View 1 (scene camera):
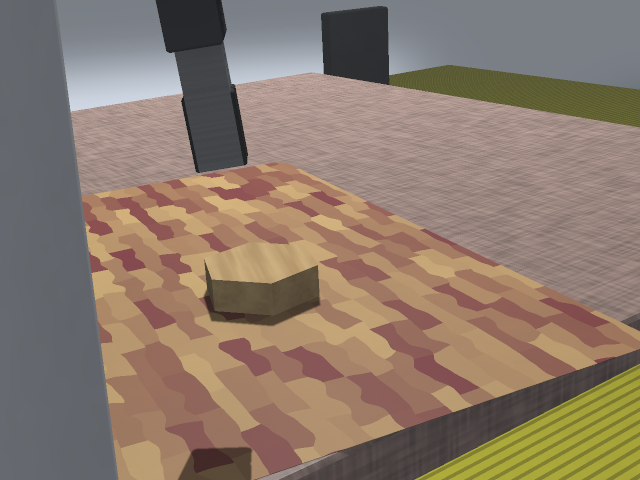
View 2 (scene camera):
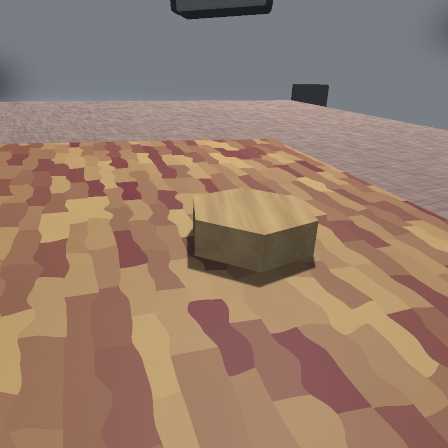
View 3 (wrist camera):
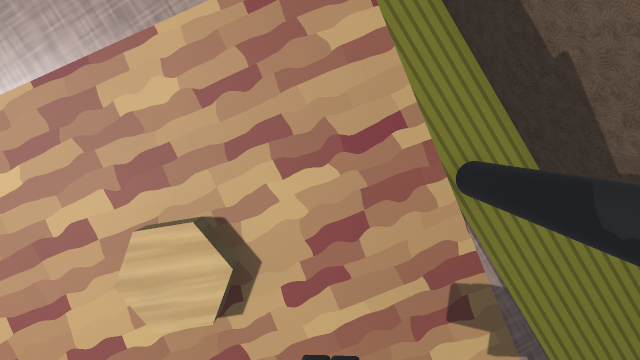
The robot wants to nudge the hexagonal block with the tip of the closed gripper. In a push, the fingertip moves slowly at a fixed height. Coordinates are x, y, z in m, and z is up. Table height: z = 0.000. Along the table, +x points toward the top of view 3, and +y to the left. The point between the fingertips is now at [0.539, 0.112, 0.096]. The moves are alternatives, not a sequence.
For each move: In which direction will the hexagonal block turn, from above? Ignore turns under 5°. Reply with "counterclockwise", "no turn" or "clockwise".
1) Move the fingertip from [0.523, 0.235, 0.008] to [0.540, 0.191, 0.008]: counterclockwise
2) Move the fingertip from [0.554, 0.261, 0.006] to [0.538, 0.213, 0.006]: counterclockwise
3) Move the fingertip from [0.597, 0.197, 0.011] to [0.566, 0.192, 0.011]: clockwise
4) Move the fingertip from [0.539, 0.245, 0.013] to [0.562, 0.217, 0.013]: clockwise
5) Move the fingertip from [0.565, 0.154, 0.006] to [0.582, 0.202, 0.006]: counterclockwise
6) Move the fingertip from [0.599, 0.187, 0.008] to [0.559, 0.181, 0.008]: clockwise
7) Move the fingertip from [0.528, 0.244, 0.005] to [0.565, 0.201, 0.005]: clockwise
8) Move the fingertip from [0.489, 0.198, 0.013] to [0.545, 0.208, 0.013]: clockwise
